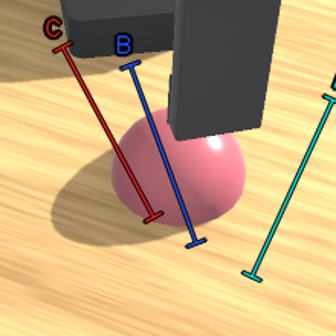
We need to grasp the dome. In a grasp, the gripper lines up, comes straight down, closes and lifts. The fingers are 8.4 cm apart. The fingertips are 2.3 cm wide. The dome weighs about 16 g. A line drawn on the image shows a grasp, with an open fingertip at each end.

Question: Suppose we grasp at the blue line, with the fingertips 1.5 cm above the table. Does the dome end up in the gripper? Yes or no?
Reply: No
